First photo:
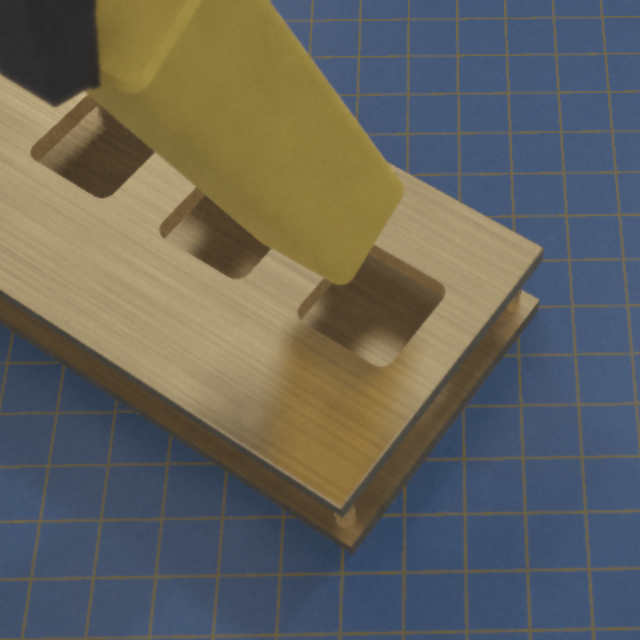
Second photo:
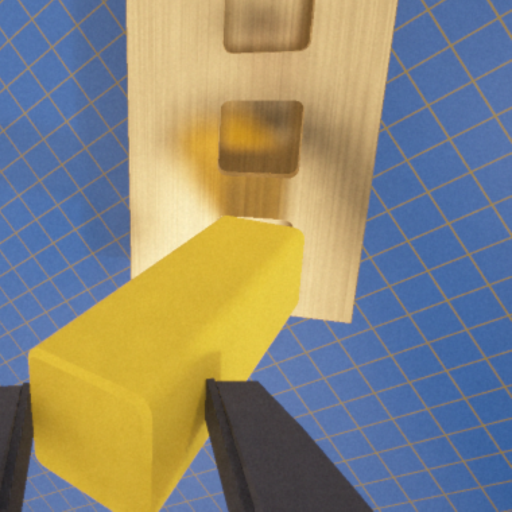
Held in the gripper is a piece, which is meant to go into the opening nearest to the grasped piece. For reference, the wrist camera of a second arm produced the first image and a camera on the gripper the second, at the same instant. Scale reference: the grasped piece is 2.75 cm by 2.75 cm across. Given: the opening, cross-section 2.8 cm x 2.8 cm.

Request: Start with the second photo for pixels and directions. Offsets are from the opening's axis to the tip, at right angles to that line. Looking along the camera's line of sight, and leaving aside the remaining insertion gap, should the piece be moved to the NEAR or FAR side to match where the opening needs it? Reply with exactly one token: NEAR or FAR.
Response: FAR

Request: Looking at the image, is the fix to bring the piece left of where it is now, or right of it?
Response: The fix is to bring it left.

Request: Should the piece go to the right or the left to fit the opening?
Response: It should go to the left.

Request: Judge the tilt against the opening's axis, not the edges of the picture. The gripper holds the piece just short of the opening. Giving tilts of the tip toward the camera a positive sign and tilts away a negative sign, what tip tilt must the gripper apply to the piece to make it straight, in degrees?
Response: +4°

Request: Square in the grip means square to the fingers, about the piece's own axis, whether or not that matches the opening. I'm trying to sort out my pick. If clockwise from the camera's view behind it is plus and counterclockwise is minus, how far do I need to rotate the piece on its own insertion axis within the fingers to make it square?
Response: -2°

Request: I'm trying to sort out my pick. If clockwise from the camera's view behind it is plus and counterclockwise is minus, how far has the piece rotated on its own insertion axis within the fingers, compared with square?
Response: 2°

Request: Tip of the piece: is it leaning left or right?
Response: Right.
